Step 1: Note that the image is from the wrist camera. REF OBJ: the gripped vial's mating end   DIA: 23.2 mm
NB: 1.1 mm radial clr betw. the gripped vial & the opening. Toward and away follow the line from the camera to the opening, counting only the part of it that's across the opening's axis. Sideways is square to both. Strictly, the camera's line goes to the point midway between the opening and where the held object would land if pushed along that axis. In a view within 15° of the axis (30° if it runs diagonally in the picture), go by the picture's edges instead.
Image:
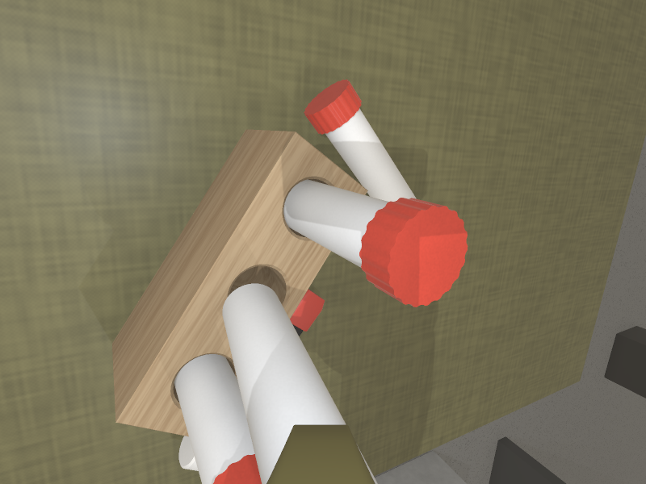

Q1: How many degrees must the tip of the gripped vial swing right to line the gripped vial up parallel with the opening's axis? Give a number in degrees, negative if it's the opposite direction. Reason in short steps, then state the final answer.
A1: Tip at (251, 308)
50 mm back along its center line: (282, 390)
If it were straight, that would be at (306, 376)
The difference has a component of 27.0 px left
At about 3.53 px/mm, that's 27.0 / 3.53 = 7.6 mm
Its back end leans asin(7.6 / 50) = 9° that way, so its tip points right
Final answer: -9
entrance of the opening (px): (259, 295)
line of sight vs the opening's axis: 31 deg
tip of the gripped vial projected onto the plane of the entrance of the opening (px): (248, 304)
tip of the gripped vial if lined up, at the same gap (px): (263, 299)
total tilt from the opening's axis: 9 deg
